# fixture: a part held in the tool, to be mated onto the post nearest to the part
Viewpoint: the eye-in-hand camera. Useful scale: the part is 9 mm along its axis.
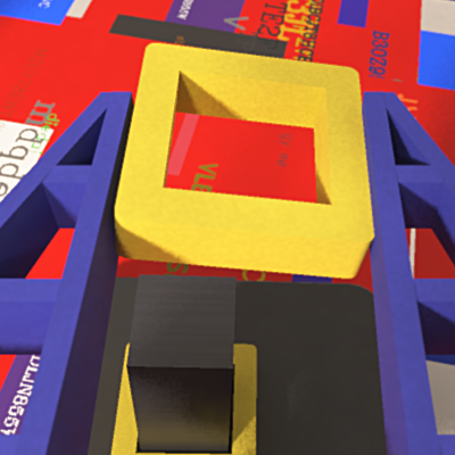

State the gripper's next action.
Tilt the part's tail end 5 degrees left, pivoting on its lower end. Shift the part 10.1 mm left and 3.6 mm farther from the camera. Then guide it straight on.

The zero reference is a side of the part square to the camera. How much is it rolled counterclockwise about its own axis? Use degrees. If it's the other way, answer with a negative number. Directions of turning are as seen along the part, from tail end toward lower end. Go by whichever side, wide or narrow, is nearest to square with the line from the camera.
7
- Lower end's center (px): (243, 174)
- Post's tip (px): (184, 319)
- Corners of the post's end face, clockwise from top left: (138, 274), (236, 277), (233, 368), (126, 366)
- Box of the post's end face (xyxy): [126, 274, 236, 368]
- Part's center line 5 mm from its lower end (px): (247, 152)
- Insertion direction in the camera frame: [-0.08, 0.68, 0.73]
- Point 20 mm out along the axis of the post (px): (181, 265)
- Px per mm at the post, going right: 4.9
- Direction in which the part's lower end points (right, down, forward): [-0.16, 0.67, 0.73]
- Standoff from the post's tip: 50.6 mm
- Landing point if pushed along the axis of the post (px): (233, 334)
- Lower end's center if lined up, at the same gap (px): (177, 156)
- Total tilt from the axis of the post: 5 degrees
